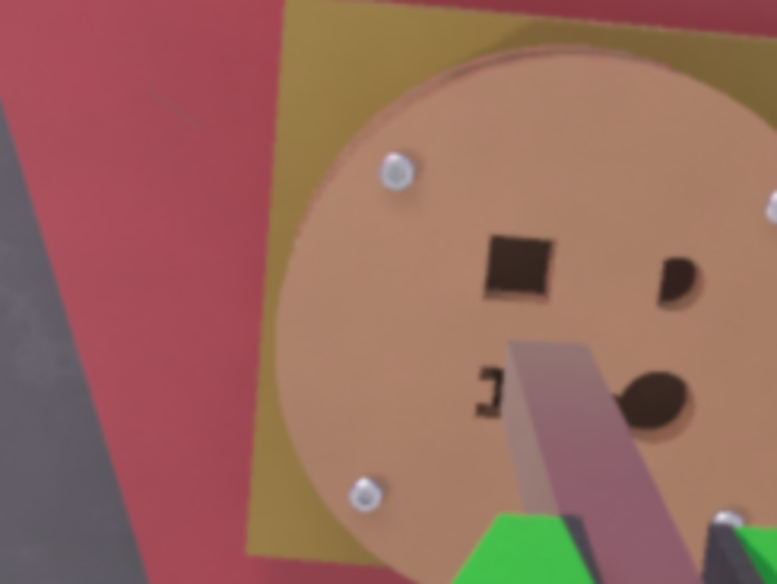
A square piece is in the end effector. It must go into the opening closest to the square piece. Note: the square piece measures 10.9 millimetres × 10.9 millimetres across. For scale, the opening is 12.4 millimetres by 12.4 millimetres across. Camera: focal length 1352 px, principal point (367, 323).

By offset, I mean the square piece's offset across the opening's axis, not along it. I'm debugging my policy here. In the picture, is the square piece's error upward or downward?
Upward
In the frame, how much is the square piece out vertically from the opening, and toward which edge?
1.6 mm, toward the top edge
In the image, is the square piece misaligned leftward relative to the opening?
Yes
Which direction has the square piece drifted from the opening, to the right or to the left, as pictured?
It has drifted to the left.
